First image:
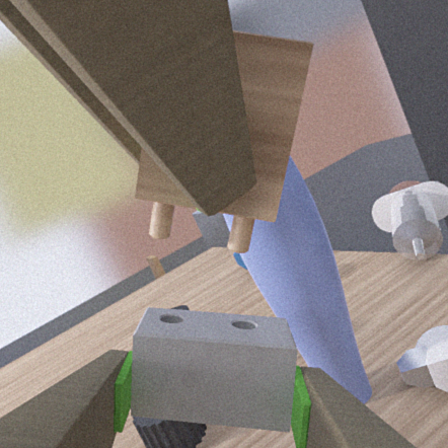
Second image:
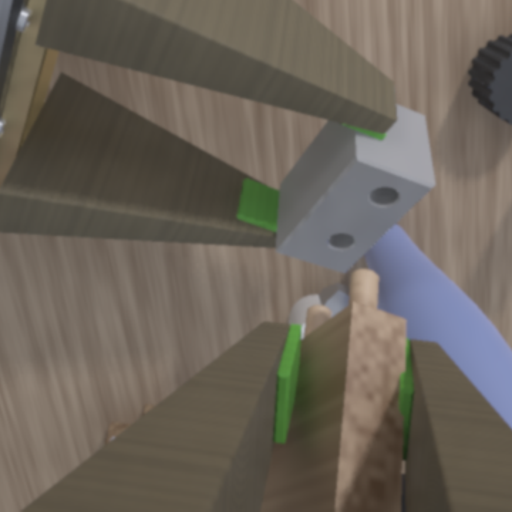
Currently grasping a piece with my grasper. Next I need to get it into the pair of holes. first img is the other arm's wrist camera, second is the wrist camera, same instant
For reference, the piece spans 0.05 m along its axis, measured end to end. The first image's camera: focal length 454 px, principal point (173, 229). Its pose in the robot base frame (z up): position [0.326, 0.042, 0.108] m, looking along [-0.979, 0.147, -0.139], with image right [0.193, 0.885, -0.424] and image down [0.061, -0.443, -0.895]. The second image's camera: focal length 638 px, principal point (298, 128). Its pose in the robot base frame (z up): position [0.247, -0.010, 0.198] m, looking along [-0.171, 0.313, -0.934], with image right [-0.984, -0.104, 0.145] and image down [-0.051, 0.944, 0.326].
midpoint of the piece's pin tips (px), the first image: (198, 243)
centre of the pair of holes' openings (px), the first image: (207, 321)
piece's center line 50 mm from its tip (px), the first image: (234, 36)
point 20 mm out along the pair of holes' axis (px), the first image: (211, 251)
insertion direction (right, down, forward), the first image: [-0.04, 0.98, 0.17]
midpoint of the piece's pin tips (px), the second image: (341, 292)
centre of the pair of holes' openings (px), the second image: (361, 220)
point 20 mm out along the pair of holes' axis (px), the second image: (365, 294)
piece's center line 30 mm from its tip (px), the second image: (325, 447)
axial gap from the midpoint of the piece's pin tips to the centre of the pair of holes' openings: 23.7 mm
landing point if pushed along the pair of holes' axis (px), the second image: (339, 203)
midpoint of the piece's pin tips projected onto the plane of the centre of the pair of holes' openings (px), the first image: (193, 331)
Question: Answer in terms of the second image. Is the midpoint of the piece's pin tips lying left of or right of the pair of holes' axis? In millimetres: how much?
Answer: left, 5.2 mm
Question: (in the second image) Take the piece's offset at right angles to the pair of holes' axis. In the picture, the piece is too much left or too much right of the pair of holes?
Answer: Too much left
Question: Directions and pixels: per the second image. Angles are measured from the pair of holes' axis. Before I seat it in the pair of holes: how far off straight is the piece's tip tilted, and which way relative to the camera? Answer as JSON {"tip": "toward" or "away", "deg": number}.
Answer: {"tip": "toward", "deg": 4}
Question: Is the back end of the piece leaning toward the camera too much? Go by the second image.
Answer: No
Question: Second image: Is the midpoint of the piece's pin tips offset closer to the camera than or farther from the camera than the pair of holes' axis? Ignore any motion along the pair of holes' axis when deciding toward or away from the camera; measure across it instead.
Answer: closer
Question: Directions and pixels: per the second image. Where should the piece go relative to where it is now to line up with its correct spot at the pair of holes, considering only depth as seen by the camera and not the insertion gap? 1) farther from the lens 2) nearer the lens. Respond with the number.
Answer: 1
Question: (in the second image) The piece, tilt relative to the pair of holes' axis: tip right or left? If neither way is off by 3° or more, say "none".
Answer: right
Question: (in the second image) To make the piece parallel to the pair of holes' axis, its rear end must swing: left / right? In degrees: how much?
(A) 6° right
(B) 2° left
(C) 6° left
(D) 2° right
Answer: A
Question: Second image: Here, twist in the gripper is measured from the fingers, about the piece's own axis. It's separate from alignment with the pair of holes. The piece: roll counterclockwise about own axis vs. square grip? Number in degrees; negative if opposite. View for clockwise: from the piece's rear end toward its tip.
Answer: -26
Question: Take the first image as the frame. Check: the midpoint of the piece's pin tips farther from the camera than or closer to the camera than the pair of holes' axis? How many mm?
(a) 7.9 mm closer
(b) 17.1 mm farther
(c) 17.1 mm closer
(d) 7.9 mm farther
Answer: a
